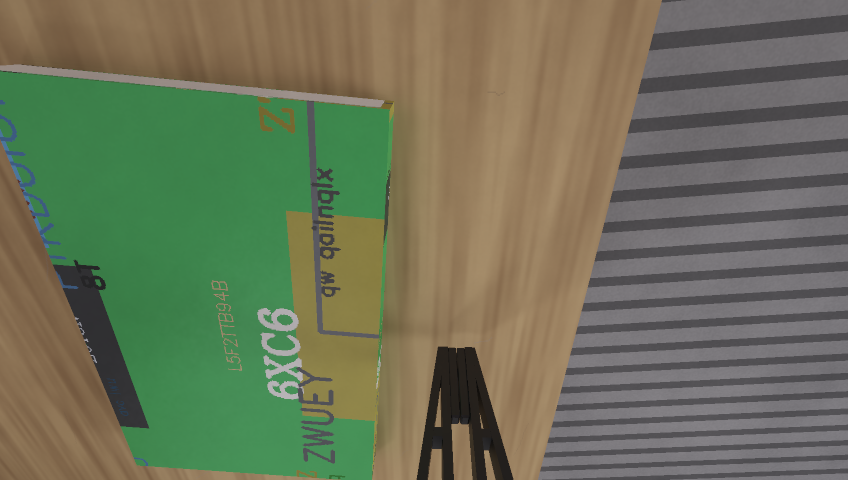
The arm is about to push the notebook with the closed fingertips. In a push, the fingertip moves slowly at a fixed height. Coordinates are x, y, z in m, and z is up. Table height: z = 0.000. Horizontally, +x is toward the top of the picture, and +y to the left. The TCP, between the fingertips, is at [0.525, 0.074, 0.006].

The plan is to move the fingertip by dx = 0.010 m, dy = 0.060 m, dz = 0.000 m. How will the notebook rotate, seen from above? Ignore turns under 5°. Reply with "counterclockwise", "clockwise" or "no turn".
no turn

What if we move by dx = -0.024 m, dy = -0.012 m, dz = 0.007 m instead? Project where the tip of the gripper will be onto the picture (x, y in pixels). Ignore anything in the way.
[491, 421]

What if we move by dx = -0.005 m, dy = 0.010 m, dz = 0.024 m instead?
[423, 429]
